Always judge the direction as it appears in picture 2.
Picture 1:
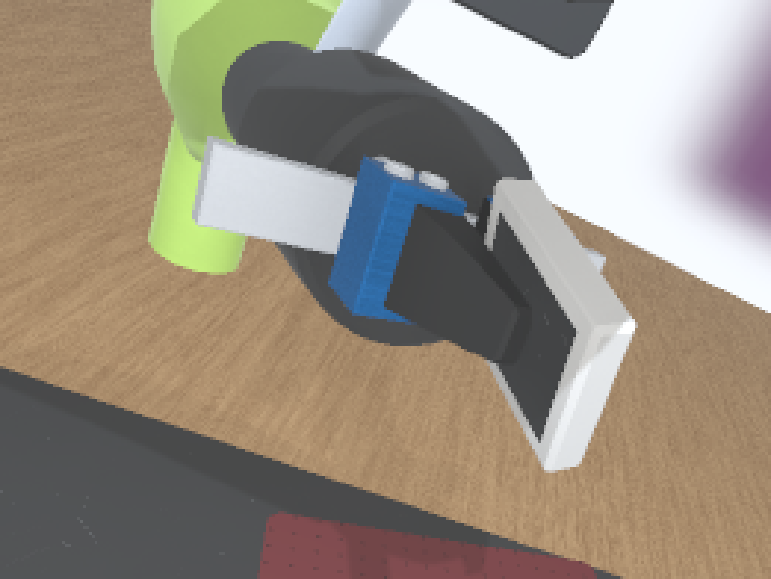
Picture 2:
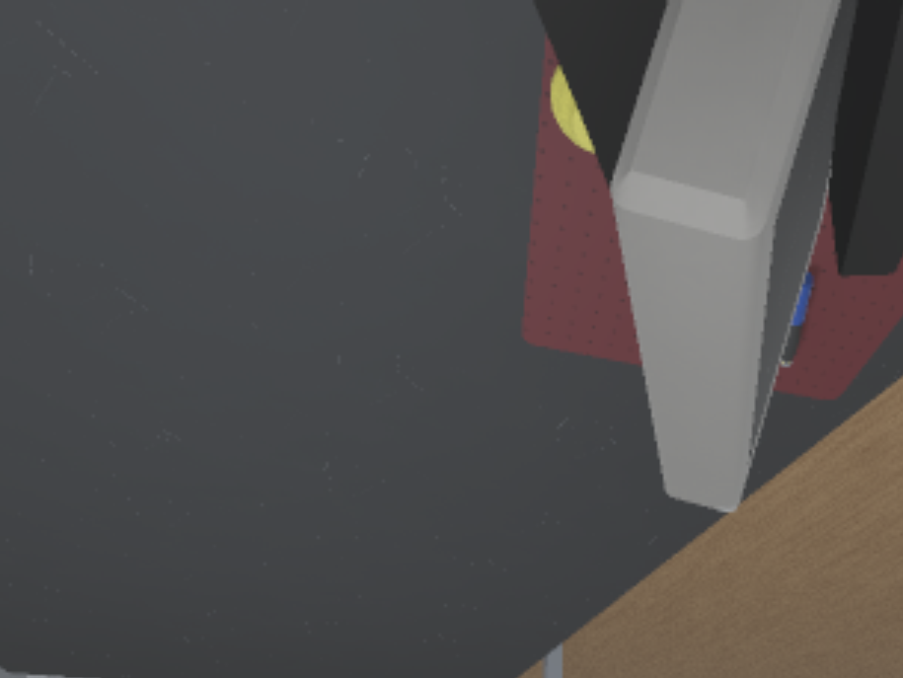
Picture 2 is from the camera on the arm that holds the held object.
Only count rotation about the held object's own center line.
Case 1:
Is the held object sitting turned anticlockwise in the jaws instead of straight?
no
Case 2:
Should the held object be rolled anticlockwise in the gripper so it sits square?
yes
